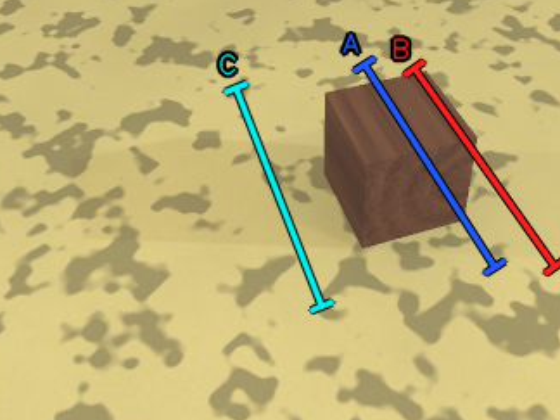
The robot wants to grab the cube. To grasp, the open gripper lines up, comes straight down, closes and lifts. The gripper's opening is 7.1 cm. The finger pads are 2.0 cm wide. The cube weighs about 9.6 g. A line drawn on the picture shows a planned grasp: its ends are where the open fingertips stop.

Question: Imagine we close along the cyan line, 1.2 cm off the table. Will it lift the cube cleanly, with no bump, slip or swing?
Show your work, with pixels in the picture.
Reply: Open fingertips: (235, 88) and (321, 306)
Way in: clear.
Between the pads: nothing. They close 0.5 cm to the side of it.
Answer: No.
